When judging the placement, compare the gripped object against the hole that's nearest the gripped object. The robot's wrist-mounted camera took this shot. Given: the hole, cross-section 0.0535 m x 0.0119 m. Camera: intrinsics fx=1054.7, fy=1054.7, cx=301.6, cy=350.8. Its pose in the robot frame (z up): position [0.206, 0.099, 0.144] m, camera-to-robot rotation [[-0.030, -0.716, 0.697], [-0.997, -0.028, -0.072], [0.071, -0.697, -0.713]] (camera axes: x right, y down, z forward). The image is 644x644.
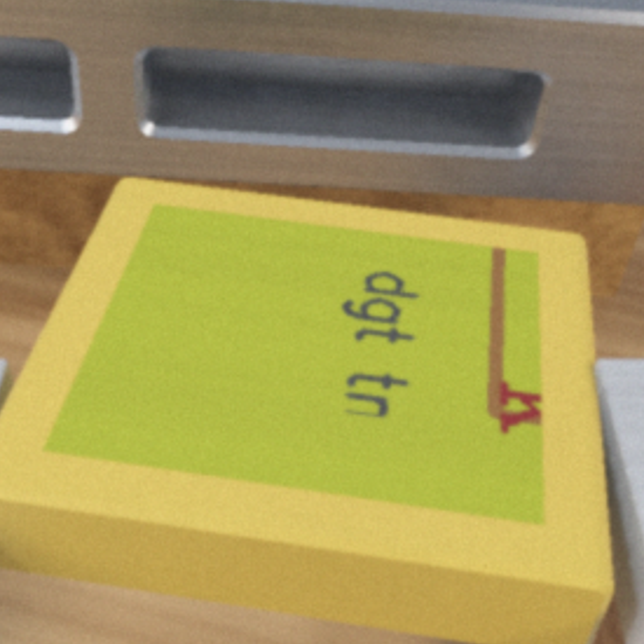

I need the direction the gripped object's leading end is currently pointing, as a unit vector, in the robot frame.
[0.98, -0.18, -0.05]

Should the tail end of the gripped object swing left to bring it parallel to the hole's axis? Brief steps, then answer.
Leading end at (345, 241)
30 mm back along its center line: (306, 430)
If it were straight, that would be at (354, 446)
The difference has a component of 46.7 px left
At about 10.67 px/mm, that's 46.7 / 10.67 = 4.4 mm
Its tail end leans asin(4.4 / 30) = 8° that way, so its leading end points right
=> no

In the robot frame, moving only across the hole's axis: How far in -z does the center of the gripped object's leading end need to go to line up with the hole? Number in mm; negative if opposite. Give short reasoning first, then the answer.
Move right ≈ 0.4 mm, along [-0.03, -0.99, 0.14]
Move away from the camera ≈ 0.9 mm, along [0.00, -0.14, -0.99]
z: 0.4 × 0.14 + 0.9 × -0.99 = -0.8 mm
=> 0.8

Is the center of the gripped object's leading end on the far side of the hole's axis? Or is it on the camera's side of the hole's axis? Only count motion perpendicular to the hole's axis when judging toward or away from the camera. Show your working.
Leading end at (345, 241), hole at (342, 104)
Gap along the axis ≈ 29.7 mm
Pushed straight in, it lands at (338, 99)
Its miss has a component of 6.0 px towards the camera
Scale that way ≈ 6.47 px/mm
Offset = 6.0 / 6.47 = 0.9 mm
=> camera's side

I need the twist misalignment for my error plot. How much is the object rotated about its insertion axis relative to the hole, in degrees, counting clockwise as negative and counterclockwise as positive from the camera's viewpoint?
2°

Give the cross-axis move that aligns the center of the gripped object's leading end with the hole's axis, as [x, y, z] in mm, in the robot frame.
[0.0, -0.5, -0.9]

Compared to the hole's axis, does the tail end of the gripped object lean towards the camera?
yes

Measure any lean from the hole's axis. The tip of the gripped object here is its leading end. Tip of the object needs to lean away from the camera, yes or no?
No

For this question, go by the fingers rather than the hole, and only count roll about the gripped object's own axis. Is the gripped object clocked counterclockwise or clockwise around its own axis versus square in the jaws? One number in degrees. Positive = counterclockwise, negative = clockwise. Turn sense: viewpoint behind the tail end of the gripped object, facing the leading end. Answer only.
-3
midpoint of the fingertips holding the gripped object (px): (302, 398)
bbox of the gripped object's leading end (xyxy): [124, 178, 580, 303]
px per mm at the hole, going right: 7.5
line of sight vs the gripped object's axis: 36°
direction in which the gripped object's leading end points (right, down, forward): [0.15, -0.66, 0.74]
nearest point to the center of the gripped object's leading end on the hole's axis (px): (349, 247)
